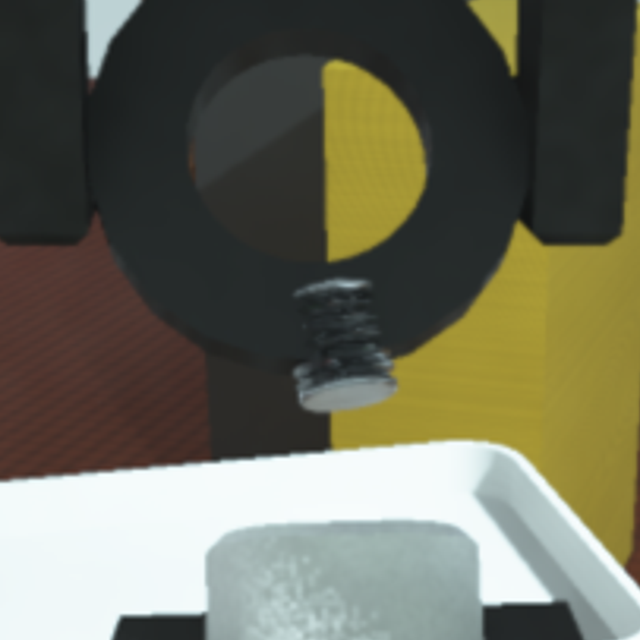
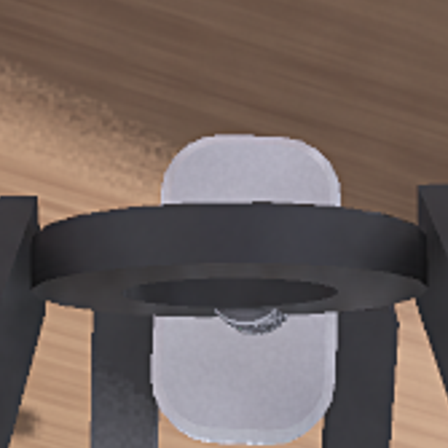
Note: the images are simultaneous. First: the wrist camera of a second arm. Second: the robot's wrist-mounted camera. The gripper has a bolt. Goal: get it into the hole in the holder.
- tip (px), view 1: (349, 397)
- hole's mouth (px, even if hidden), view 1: (354, 553)
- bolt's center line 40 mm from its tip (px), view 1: (283, 7)
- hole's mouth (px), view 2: (255, 296)
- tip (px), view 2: (256, 296)
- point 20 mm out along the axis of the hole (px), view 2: (257, 275)
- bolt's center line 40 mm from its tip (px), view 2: (208, 242)
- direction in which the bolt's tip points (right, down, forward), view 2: [0.14, 0.18, 0.97]
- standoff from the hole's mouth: 14.9 mm
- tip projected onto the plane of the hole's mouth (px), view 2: (254, 310)
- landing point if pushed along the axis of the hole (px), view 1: (354, 550)
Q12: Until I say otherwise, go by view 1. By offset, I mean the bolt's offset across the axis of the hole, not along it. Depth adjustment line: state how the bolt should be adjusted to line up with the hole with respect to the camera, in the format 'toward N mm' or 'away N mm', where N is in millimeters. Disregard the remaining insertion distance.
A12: away 1.8 mm
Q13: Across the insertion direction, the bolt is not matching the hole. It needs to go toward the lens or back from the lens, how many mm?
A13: Back from the lens, 1.8 mm.
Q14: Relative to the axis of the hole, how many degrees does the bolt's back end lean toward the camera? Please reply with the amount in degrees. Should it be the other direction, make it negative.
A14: 0
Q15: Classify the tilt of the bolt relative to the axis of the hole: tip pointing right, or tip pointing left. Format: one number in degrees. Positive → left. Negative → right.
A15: -8
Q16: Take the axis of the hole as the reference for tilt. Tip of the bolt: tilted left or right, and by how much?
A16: Right by 8°
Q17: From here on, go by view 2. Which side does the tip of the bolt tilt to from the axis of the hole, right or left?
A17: right
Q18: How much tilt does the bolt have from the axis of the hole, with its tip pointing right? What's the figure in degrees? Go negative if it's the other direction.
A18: 8
